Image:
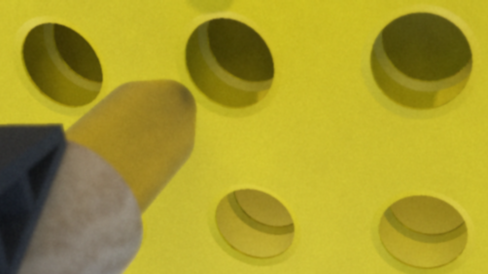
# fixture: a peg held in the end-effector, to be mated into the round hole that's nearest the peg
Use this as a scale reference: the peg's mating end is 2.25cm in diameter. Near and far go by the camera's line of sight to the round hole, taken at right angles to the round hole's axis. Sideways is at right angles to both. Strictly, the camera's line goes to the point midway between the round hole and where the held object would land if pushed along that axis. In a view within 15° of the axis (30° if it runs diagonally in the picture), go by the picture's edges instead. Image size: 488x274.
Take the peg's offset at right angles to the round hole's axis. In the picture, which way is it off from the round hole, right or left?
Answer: left

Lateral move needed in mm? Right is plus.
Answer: 4.0 mm

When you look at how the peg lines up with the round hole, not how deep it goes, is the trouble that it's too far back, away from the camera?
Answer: Yes

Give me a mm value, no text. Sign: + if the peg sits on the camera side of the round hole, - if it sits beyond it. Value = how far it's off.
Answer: -11.2

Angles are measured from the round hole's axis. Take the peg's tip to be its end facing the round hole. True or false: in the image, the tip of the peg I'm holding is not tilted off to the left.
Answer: True

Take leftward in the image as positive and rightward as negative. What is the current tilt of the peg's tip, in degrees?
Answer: -2°
